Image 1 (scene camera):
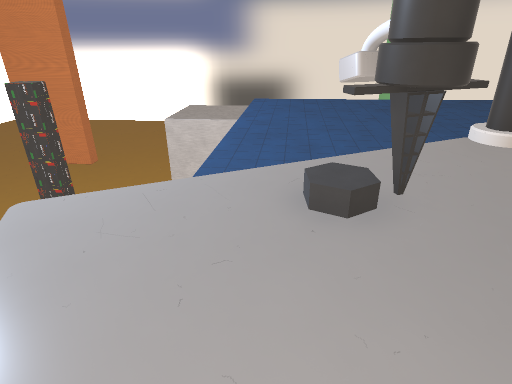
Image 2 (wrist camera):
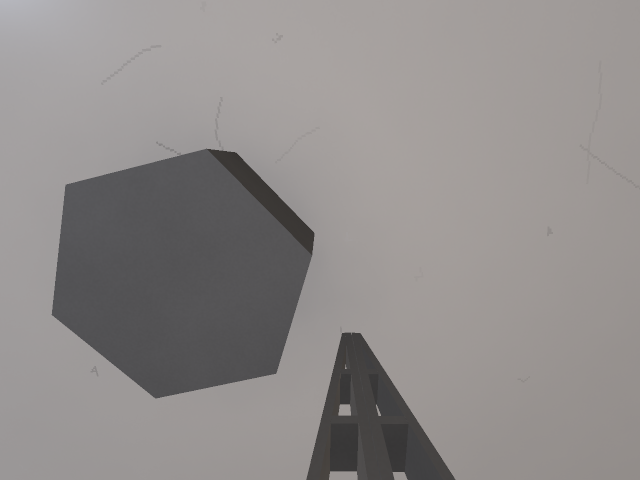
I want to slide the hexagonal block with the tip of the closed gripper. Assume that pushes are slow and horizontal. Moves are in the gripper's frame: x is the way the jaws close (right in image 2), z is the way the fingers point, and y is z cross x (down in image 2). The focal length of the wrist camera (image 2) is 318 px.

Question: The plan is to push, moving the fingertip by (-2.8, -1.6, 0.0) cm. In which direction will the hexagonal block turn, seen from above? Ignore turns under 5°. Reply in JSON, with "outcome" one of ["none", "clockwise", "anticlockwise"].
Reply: {"outcome": "none"}

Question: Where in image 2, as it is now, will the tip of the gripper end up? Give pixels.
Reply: (266, 297)

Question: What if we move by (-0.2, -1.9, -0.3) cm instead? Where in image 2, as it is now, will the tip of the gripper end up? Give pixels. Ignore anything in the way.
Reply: (347, 292)
